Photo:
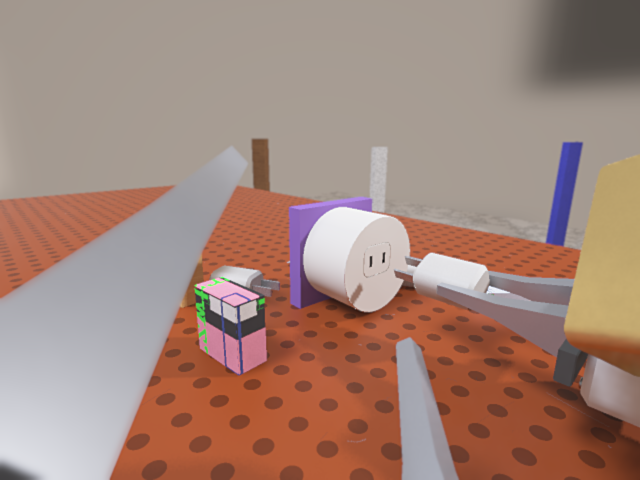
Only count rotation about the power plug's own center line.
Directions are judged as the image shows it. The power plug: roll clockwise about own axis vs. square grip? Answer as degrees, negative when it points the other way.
-25
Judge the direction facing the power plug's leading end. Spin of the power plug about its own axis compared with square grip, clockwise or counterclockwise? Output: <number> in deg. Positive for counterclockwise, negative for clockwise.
-25
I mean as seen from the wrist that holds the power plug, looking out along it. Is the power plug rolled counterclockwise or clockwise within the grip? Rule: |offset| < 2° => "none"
Counterclockwise
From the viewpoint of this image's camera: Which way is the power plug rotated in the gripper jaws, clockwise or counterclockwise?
Counterclockwise
